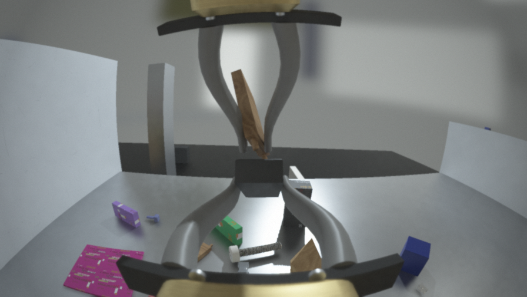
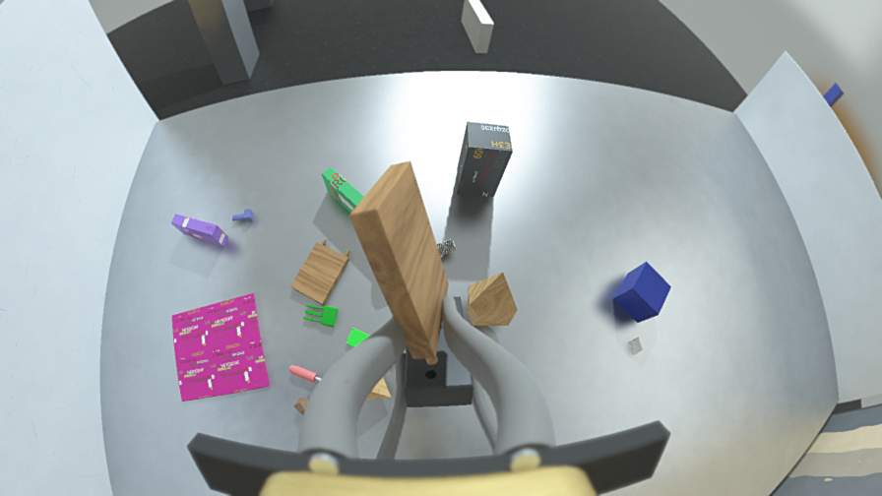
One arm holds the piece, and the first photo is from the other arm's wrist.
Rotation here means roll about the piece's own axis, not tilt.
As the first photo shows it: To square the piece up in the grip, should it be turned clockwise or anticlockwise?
Clockwise
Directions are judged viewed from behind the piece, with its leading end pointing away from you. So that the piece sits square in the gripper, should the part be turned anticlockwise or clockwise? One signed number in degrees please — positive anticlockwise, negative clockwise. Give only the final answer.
10.2
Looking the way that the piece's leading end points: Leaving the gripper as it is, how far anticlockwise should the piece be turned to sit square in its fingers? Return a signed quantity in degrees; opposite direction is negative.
10.2
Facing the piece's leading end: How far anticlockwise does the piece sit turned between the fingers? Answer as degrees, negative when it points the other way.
10.2
